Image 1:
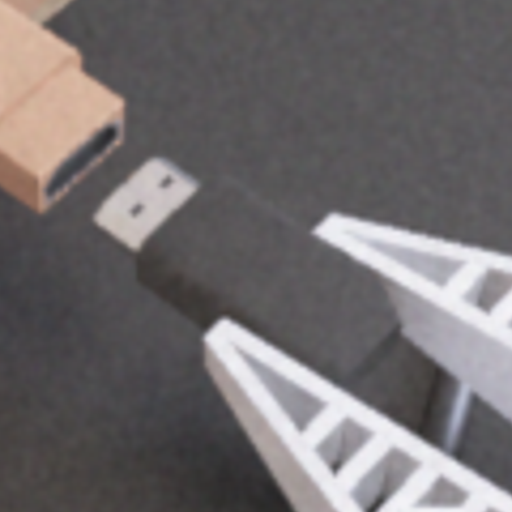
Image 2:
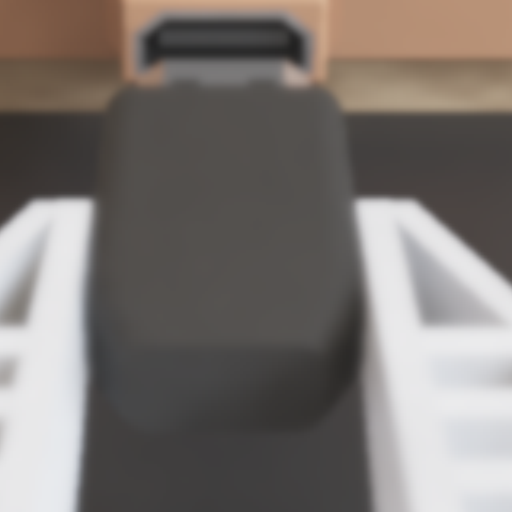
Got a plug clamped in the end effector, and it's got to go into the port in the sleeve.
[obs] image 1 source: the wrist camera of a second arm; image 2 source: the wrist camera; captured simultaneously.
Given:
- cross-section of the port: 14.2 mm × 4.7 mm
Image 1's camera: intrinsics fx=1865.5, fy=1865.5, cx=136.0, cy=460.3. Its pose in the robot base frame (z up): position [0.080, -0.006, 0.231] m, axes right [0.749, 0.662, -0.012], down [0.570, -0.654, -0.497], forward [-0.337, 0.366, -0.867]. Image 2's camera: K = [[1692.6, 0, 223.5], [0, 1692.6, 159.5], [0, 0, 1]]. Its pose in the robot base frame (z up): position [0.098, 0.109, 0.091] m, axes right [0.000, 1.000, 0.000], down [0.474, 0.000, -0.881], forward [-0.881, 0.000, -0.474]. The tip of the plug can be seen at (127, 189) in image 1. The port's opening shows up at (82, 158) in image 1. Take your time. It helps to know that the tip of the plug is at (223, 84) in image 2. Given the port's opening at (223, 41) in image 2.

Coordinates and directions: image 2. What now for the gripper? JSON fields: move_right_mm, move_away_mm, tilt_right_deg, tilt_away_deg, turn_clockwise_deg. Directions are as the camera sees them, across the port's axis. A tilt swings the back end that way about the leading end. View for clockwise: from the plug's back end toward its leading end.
{"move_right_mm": 0.0, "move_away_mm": -0.1, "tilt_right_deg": 0, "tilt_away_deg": -1, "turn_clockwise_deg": 0}
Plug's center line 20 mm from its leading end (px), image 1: (241, 270)
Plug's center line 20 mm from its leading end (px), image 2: (223, 208)
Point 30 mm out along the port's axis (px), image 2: (223, 216)
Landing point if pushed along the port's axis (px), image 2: (223, 42)
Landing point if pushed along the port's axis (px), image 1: (82, 158)
